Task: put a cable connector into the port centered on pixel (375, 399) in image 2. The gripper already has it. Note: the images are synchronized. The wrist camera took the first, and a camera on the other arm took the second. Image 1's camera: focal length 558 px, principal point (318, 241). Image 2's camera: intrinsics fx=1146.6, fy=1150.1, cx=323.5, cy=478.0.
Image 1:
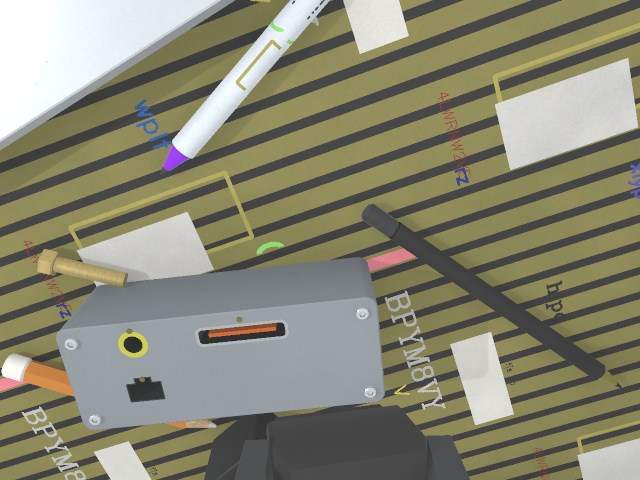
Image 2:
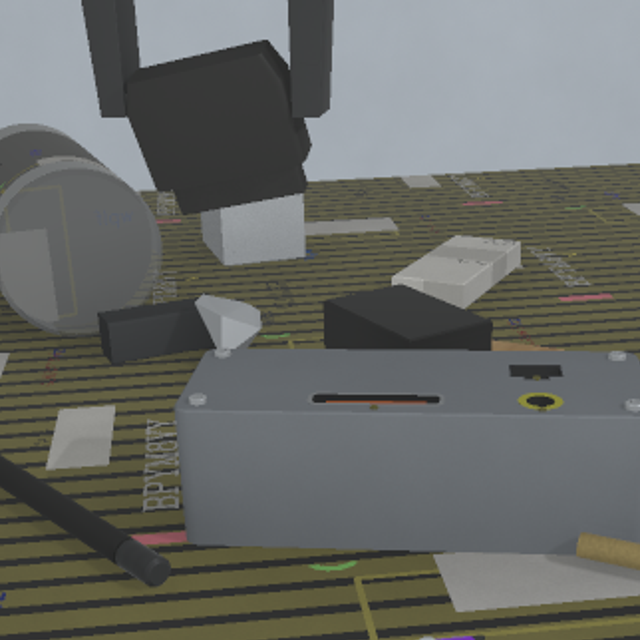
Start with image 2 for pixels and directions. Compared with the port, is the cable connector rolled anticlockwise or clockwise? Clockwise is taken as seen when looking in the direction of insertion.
Clockwise

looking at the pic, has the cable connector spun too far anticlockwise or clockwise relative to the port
clockwise

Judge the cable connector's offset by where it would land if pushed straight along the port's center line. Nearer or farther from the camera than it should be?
farther

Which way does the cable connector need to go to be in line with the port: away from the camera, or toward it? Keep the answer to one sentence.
It needs to go toward the camera.

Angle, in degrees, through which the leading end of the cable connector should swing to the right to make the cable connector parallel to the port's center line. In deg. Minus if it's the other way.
-14

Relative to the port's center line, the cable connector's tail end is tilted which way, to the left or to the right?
Left

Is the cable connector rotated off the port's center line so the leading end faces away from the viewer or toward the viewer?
Away

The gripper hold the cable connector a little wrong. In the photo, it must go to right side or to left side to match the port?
Right side

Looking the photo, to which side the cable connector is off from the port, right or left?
Left
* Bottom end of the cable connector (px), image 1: (329, 418)
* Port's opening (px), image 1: (241, 333)
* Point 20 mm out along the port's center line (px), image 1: (234, 365)
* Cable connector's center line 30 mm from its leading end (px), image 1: (358, 474)
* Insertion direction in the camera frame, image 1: [-0.01, -0.36, 0.93]
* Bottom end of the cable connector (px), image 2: (244, 199)
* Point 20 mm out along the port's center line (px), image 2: (374, 318)
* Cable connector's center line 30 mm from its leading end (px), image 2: (200, 71)
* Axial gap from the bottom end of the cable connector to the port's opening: 47 mm
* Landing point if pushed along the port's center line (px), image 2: (256, 393)
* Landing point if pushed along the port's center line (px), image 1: (326, 331)

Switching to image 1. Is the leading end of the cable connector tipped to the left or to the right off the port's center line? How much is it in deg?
Left, 9°
